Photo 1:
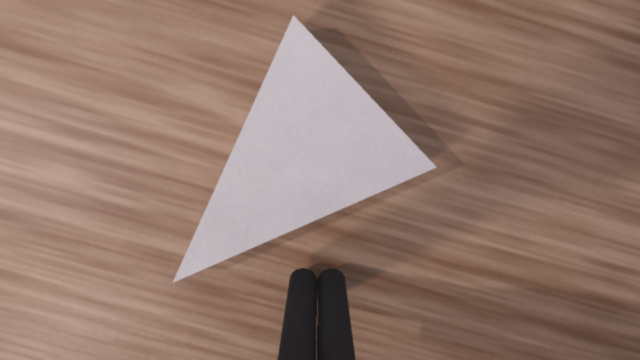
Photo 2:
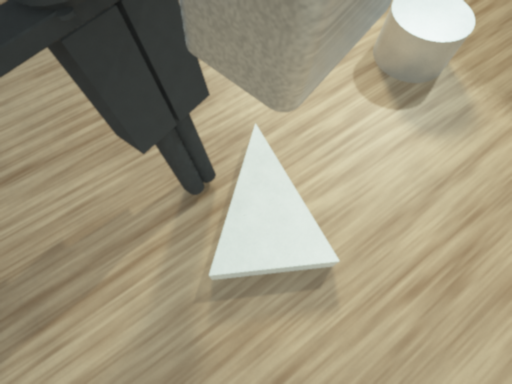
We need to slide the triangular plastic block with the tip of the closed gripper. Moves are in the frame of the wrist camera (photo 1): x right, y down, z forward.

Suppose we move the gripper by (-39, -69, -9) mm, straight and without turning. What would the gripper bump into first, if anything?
The triangular plastic block
